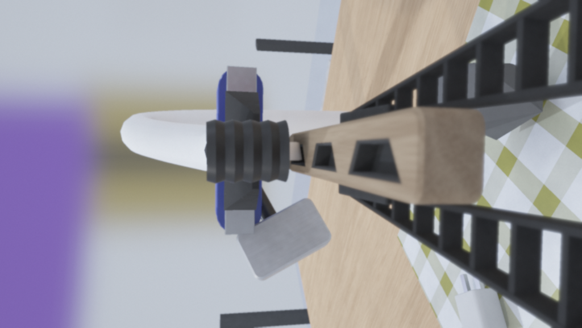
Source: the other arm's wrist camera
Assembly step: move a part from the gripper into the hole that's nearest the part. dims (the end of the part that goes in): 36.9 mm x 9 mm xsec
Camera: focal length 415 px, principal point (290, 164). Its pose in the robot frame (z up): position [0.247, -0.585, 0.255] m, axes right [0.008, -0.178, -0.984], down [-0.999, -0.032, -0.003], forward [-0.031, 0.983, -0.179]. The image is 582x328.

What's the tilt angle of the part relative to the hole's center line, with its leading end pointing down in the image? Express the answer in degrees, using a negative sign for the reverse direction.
-1
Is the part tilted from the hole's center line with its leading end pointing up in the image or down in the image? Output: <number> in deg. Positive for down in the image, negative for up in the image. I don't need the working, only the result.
-1
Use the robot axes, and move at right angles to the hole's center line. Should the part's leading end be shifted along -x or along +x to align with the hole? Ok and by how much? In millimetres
2.1 mm -x
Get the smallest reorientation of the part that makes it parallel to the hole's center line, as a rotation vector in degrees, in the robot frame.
[-1, 1, 0]
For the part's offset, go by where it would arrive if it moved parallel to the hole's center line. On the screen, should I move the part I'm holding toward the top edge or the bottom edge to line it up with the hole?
bottom
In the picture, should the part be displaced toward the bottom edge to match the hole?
Yes
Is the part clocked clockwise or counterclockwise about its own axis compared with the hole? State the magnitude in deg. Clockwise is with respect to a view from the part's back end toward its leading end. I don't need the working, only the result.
0°
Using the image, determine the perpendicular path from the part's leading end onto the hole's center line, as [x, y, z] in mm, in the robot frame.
[-2.1, 3.1, 0.0]
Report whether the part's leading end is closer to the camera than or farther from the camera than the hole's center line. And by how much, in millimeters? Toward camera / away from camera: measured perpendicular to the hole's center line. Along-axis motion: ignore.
Unclear from this view: probably between 10.0 mm closer and 2.0 mm farther. I'd look again from closer, or from another side.
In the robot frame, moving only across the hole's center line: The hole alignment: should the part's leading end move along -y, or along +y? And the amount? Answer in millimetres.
Hard to tell from this view: probably between 0.0 mm and 12.0 mm +y. I'd look again from closer, or from another side.
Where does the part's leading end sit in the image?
(294, 150)
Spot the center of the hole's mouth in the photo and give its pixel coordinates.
(297, 154)
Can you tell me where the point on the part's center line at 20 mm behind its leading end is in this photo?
(257, 151)
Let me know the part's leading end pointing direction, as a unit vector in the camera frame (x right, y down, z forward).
[0.98, -0.01, 0.20]
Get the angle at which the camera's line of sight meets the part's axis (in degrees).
78
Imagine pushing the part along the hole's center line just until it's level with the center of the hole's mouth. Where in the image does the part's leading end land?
(298, 151)
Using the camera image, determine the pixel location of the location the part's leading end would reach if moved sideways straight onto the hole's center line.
(293, 154)
